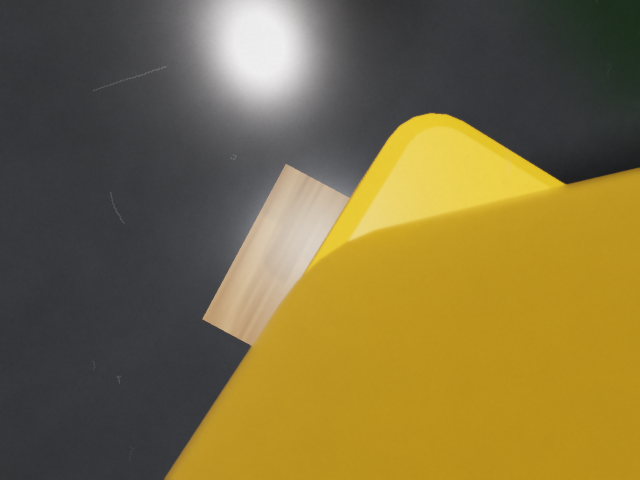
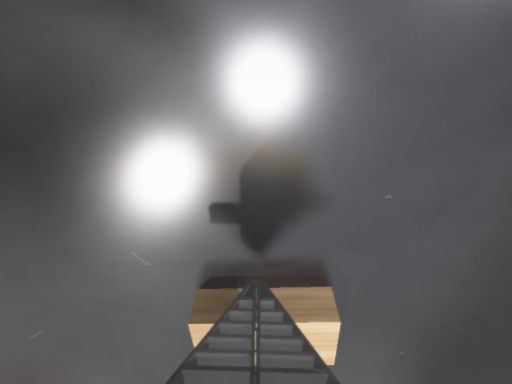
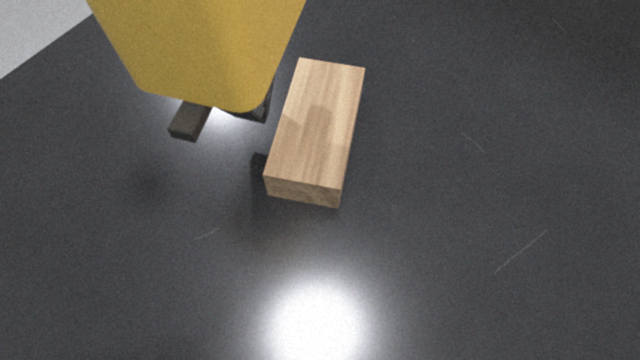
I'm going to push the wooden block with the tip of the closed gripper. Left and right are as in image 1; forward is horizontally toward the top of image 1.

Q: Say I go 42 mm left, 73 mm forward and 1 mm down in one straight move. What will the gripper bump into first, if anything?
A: The wooden block
